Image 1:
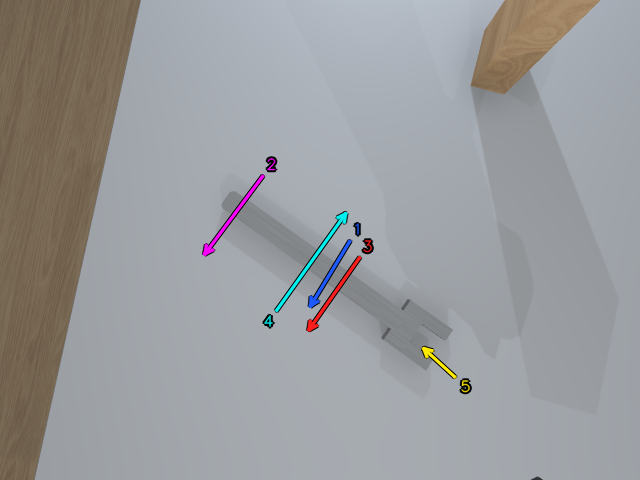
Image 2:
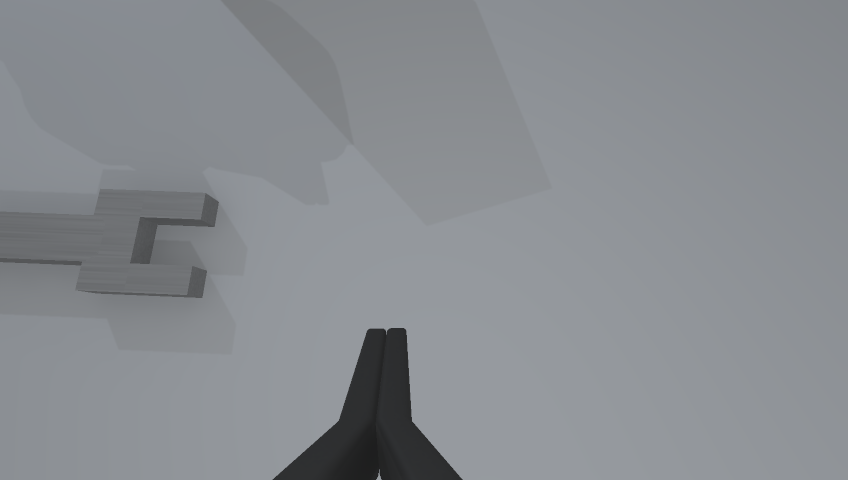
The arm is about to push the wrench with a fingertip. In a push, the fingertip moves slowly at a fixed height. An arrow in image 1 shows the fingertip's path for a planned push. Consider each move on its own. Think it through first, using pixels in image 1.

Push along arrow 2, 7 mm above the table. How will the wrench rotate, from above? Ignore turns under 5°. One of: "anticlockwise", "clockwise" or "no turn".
Center of mass: [340, 279]
Path: [262, 176] to [204, 253]
Looking along the push, its line passes 118 mm right of the center of mass.
Pushing on the right turns it counterclockwise.
Answer: anticlockwise

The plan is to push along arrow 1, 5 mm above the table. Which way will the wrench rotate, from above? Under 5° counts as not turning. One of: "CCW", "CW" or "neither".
Center of mass: [340, 279]
Path: [349, 241] to [310, 305]
Looking along the push, its line passes 11 mm right of the center of mass.
Pushing on the right turns it counterclockwise.
Answer: CCW
